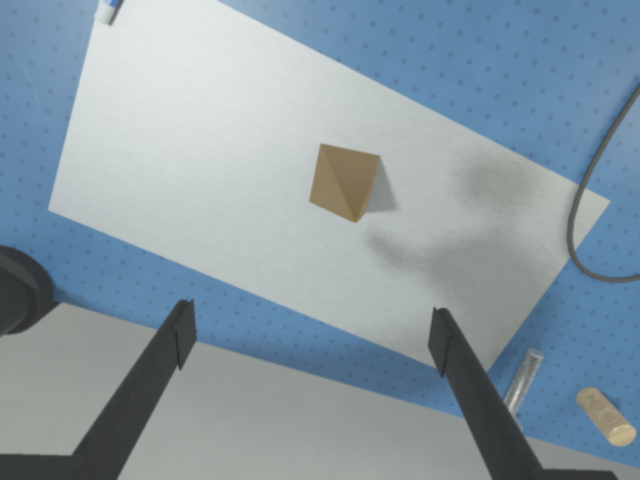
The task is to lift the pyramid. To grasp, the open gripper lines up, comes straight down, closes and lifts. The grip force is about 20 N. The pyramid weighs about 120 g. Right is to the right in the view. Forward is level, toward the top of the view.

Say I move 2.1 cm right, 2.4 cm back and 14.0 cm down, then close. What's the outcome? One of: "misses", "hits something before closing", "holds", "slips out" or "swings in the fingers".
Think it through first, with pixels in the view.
Open fingertips: [289, 244] and [406, 248]
Their height above the table: 10.7 cm
Way in: clear.
Between the pads: nothing. They close 1.1 cm to the side of it.
Answer: misses
